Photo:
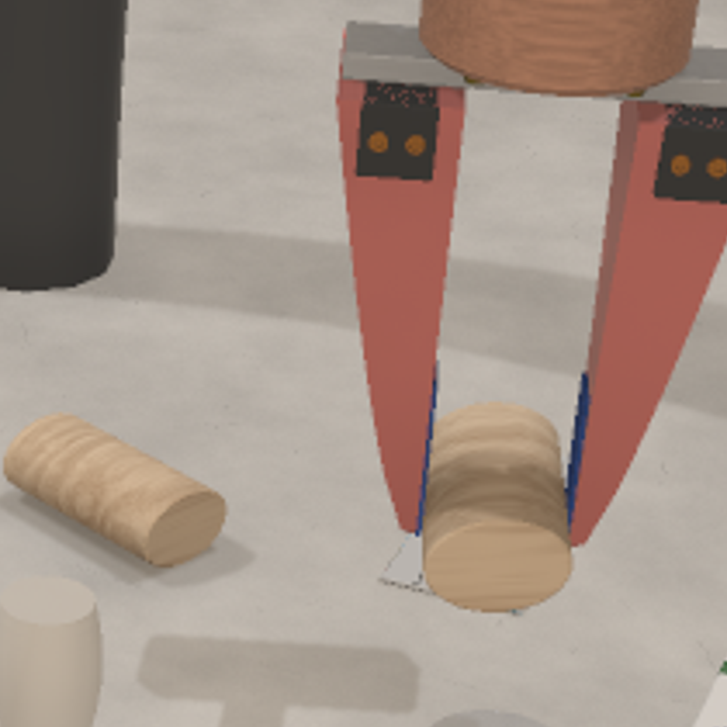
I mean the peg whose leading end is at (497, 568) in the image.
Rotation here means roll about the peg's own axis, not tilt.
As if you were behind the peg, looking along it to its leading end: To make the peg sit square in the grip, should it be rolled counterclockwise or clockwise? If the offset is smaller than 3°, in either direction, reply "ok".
Counterclockwise
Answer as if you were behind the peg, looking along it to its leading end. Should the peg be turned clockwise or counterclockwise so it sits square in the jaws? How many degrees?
Counterclockwise, 9°
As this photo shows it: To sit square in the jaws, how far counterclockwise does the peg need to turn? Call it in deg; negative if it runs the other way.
-9
